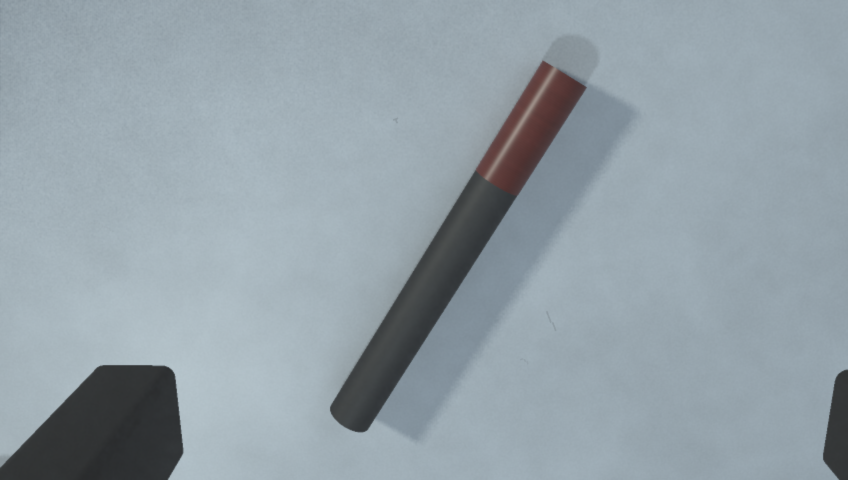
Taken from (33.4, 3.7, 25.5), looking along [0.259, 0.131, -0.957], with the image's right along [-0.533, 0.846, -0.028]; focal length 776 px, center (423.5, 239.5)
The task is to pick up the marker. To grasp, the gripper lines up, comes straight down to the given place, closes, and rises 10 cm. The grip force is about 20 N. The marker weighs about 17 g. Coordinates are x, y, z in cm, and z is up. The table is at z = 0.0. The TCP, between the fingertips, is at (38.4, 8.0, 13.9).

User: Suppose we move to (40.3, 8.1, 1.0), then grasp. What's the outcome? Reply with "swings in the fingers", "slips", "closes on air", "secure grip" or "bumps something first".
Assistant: slips

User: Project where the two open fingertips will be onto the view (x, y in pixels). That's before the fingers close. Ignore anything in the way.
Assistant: (284, 262) and (606, 263)
